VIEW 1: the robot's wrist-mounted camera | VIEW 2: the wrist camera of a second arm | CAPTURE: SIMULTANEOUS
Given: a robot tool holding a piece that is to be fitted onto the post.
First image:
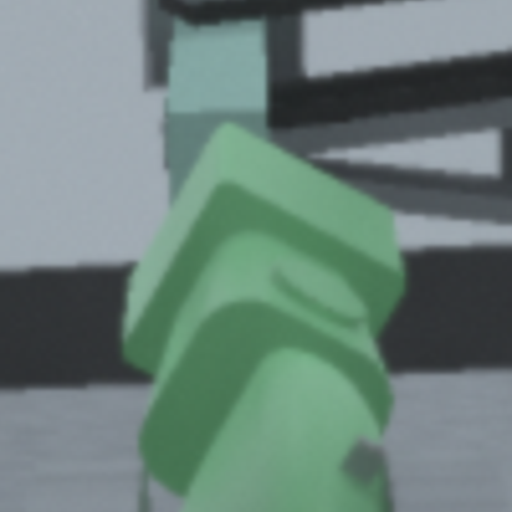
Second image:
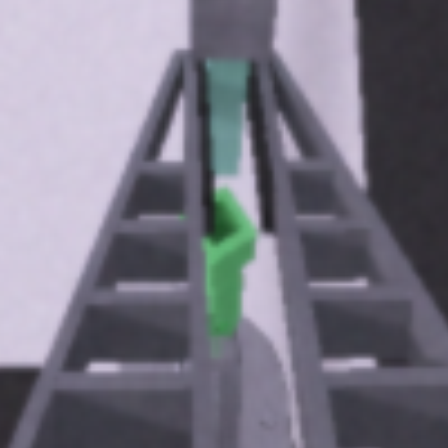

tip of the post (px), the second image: (221, 160)
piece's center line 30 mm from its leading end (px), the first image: (266, 445)
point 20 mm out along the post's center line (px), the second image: (218, 210)
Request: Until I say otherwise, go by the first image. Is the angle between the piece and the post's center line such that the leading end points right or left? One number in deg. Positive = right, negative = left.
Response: 0.0
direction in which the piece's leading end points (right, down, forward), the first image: [0.05, -0.19, 0.98]
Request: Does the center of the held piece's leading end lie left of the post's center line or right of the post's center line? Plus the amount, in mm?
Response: right, 3 mm
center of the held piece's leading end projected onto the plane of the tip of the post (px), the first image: (259, 157)
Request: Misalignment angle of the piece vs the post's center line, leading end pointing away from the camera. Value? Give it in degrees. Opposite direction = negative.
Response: 0.0
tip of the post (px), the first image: (218, 159)
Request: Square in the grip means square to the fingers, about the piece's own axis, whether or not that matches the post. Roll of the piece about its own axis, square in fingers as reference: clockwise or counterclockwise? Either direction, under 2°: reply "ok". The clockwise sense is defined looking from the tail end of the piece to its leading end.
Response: clockwise
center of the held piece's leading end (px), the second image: (218, 222)
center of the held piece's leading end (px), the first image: (261, 249)
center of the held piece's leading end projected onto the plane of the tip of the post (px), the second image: (221, 174)
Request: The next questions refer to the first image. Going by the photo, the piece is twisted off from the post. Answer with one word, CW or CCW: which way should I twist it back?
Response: CCW
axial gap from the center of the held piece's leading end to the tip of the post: 19 mm
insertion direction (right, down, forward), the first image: [0.05, -0.19, 0.98]
